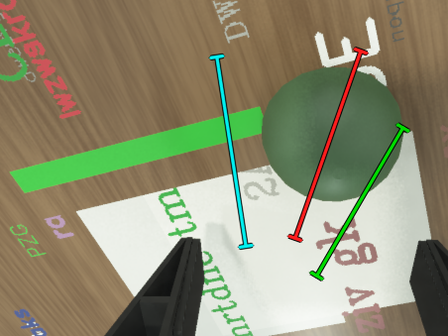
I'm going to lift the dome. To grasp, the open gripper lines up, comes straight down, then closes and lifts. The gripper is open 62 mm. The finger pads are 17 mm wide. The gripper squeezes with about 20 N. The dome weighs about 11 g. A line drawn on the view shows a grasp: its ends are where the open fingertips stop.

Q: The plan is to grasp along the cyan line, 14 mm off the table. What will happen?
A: The fingers miss it, and close on air.
